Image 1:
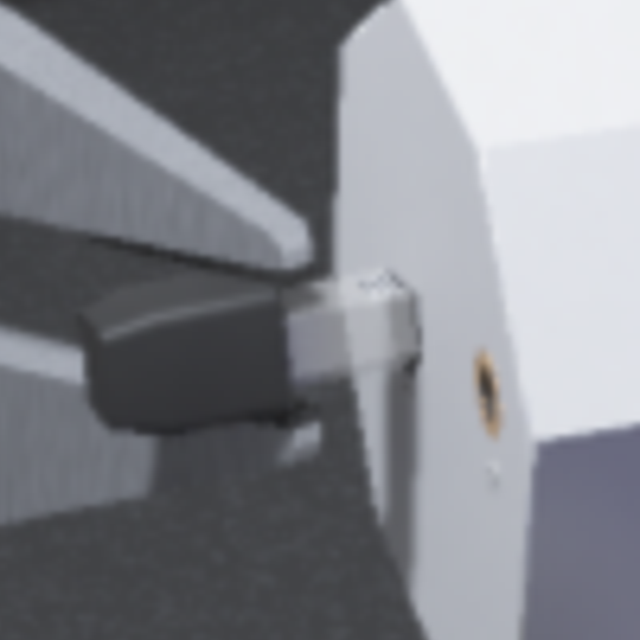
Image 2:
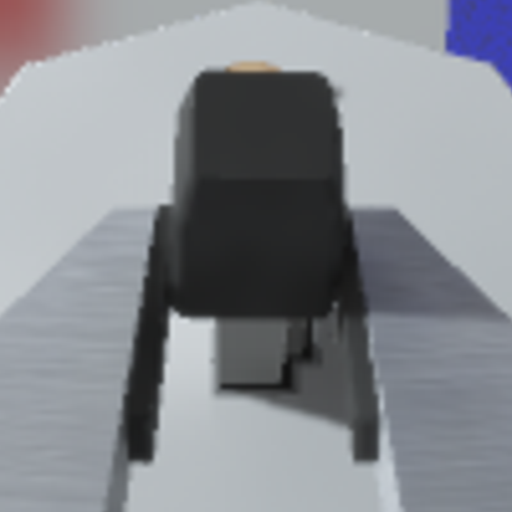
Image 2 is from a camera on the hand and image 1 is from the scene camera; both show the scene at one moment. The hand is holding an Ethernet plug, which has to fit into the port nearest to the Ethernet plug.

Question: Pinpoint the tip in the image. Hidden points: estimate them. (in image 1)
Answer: (401, 310)
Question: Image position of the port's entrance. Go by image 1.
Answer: (404, 318)
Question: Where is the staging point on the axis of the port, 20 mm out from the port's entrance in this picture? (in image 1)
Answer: (230, 345)
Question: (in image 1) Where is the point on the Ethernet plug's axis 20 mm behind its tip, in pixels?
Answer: (228, 344)
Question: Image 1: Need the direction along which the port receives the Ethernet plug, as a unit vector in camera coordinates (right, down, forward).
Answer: [0.95, -0.09, 0.30]
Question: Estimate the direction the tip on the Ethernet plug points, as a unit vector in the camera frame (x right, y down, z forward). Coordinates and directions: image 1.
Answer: [0.94, -0.12, 0.32]
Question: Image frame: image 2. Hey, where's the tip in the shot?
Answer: (245, 335)
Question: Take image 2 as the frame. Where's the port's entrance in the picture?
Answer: (255, 337)
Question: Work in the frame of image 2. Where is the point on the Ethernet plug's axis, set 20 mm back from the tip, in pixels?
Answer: (254, 228)
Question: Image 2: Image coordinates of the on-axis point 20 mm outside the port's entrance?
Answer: (258, 235)
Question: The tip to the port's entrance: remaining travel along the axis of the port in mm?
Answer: 0.4 mm
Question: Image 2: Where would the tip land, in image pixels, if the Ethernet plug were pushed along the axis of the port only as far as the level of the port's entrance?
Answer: (245, 337)
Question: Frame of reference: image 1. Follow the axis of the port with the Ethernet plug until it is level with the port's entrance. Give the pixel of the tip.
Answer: (404, 310)
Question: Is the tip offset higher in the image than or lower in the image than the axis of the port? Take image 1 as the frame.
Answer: higher
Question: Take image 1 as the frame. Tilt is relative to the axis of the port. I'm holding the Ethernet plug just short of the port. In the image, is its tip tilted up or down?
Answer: Up
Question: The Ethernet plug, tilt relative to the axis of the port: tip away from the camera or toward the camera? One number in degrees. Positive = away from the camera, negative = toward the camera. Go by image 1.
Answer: +0.9
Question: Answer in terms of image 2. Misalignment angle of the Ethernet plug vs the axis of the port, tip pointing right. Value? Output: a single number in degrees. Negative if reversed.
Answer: -1.8
